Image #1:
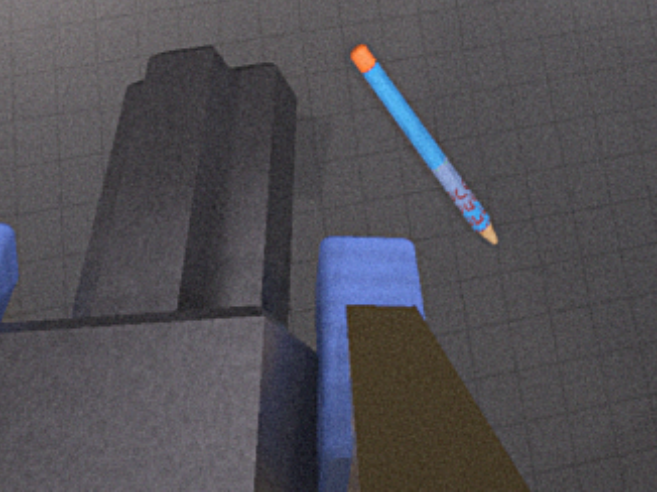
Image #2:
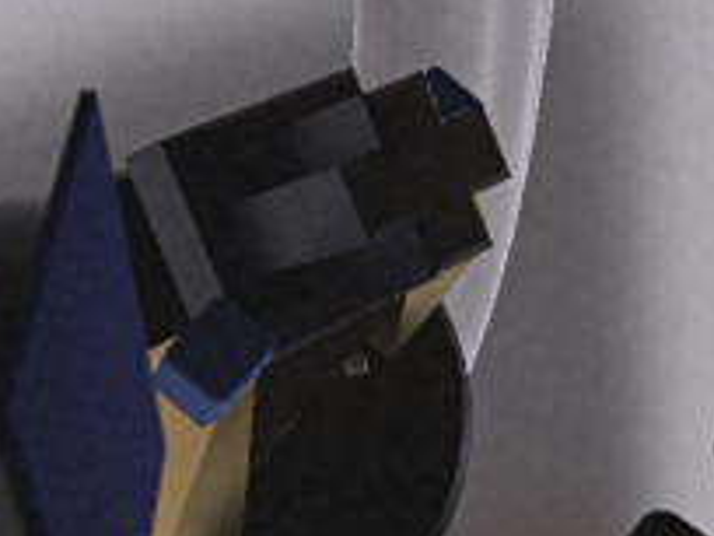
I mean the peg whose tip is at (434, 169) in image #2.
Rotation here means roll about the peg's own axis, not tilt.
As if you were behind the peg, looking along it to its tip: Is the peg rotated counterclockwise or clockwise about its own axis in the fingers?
counterclockwise
